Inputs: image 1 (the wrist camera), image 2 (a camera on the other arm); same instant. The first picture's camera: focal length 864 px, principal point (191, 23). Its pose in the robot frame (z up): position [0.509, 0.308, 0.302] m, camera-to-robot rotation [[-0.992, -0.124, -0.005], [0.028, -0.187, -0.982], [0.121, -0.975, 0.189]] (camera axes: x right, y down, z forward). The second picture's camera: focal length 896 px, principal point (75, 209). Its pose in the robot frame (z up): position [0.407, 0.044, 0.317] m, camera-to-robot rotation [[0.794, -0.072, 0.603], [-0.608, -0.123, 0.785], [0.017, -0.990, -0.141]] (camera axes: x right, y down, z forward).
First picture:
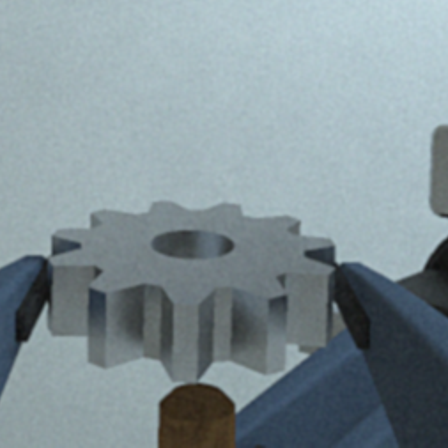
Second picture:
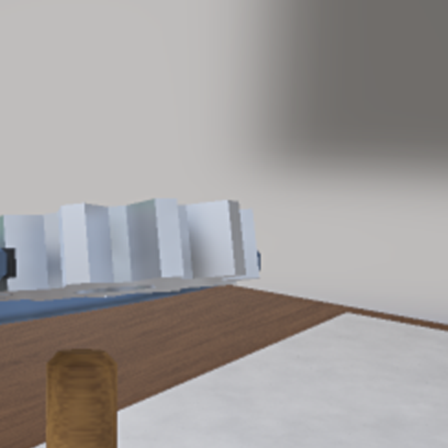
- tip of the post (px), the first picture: (197, 392)
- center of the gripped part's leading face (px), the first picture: (190, 310)
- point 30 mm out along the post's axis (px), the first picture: (200, 203)
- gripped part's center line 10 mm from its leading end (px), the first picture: (192, 252)
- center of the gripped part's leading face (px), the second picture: (113, 289)
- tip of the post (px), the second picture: (81, 351)
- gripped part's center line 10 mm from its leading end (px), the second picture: (109, 230)
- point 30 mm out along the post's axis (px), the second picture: (81, 178)
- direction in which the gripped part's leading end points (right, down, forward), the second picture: [0.07, 0.99, -0.15]
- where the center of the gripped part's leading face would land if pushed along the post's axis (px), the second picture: (114, 354)
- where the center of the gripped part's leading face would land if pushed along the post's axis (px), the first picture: (189, 375)

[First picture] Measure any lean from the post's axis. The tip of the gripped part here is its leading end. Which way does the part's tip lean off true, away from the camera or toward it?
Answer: Away

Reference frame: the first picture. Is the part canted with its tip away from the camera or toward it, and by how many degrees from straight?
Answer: Tip away from the camera, 6.7°

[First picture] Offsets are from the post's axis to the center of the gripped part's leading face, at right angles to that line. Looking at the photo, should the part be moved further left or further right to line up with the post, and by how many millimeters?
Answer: Further right, 1 mm

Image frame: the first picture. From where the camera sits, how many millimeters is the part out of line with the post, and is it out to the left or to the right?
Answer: 1 mm, to the left

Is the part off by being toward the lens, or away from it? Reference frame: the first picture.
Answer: Away from the lens, 7 mm.
